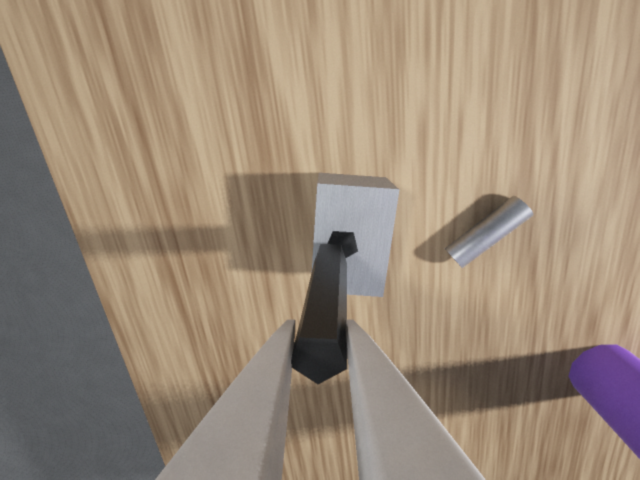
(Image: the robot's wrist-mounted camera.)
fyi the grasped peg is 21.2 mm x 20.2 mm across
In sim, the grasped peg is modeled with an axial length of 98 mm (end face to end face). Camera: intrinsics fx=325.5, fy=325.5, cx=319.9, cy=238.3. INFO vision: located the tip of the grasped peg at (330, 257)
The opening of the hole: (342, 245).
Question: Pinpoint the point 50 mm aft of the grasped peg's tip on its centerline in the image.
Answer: (325, 295)
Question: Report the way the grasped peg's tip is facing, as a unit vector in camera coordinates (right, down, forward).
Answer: [0.08, -0.32, 0.94]
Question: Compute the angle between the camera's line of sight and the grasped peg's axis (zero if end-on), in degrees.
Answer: 22 degrees
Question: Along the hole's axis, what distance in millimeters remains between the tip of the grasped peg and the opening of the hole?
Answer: 3.6 mm
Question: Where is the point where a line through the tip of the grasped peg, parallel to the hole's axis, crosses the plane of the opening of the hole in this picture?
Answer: (330, 255)
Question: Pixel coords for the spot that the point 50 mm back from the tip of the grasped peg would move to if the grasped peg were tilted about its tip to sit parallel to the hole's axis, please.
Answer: (332, 296)
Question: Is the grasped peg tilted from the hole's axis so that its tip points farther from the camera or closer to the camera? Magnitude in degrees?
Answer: farther, 1 degree
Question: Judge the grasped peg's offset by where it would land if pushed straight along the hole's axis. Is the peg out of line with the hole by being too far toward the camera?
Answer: No
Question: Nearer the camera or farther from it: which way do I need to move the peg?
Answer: Nearer the camera.
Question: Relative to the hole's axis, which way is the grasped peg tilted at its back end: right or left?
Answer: left
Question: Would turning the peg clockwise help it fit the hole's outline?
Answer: Yes.
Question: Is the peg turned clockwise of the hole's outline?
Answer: No.
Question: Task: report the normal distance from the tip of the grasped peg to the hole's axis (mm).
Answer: 10.3 mm
